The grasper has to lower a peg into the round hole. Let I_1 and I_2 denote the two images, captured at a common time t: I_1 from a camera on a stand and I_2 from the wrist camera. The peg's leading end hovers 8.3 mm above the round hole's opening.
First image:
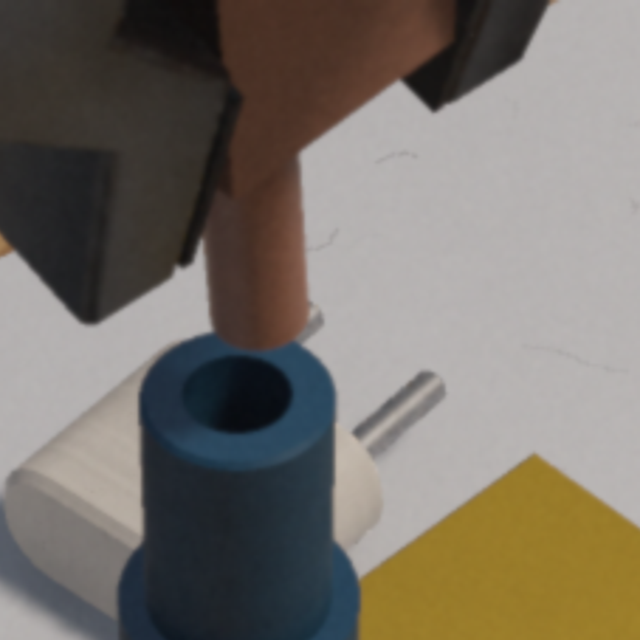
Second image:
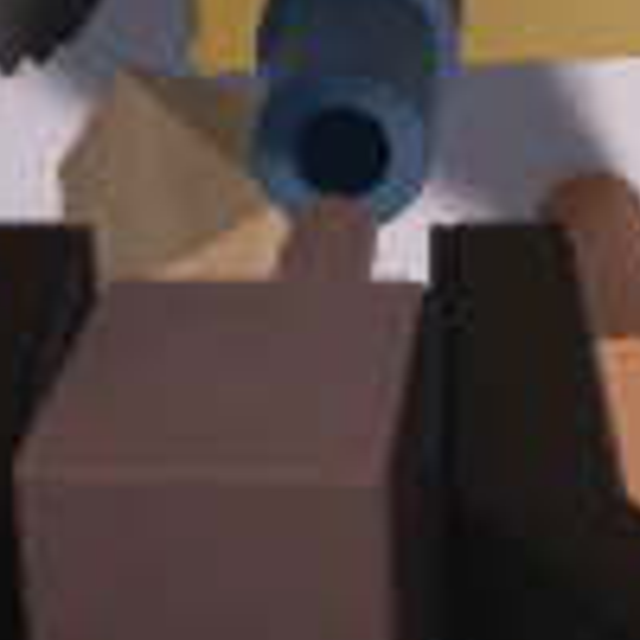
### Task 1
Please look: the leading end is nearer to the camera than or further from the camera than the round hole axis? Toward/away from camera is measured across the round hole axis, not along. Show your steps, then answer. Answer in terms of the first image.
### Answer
The first image: leading end at (260, 322), round hole at (237, 394)
The second image: leading end at (334, 233), round hole at (341, 153)
Let g be the gap along the axis, d the offset away from the first image's camera, and s the offset to the right in the first image
s ≈ 1.5 mm
In the first image it looks 4.7 mm out along the axis: 0.7 g + 0.71 d = 4.7
In the second image it looks 5.5 mm out along the axis: 0.41 g - 0.77 d + 0.48 s = 5.5
Solving: g = 8.4 mm, d = -1.7 mm
=> nearer

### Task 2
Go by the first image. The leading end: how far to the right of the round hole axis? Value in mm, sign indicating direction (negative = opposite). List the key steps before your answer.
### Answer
Leading end at (260, 322), round hole at (237, 394)
Gap along the axis ≈ 8.3 mm
Pushed straight in, it lands at (260, 411)
Its miss has a component of 22.6 px to the right
Scale that way ≈ 14.95 px/mm
Offset = 22.6 / 14.95 = 1.5 mm
=> 1.5

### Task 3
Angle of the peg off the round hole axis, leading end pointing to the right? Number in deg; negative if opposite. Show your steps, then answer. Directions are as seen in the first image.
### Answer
Leading end at (260, 322)
20 mm back along its center line: (243, 97)
If it were straight, that would be at (260, 85)
The difference has a component of 16.8 px to the left
At about 16.4 px/mm, that's 16.8 / 16.4 = 1.0 mm
Its back end leans asin(1.0 / 20) = 3° that way, so its leading end points to the right
=> 3
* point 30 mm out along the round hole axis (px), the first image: (235, 46)
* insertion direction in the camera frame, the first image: [0.05, 0.63, 0.77]
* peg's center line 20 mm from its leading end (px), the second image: (286, 387)
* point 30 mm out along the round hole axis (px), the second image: (307, 366)
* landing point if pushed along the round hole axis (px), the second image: (342, 182)
